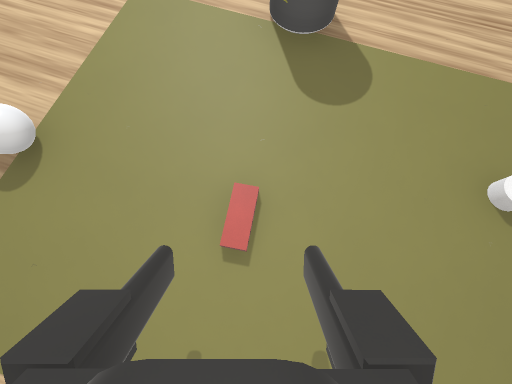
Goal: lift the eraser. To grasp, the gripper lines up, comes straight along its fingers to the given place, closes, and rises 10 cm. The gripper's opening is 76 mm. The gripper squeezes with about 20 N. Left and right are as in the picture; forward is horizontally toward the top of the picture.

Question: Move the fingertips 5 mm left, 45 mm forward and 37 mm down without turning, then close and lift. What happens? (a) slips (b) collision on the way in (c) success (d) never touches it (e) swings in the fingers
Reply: d

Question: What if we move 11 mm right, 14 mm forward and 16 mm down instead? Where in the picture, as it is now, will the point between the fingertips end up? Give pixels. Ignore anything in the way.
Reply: [257, 242]

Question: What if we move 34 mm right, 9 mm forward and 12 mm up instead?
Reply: [299, 245]
